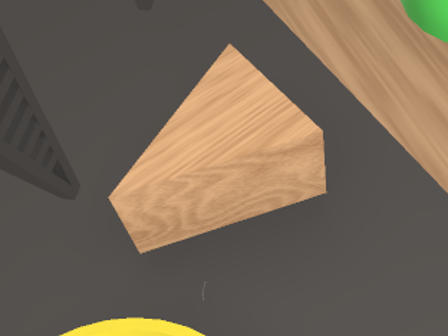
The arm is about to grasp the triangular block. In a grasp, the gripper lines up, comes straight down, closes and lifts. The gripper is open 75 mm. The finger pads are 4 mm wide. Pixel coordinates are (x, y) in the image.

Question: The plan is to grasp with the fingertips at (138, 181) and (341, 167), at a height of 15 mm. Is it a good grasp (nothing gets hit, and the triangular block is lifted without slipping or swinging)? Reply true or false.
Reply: true
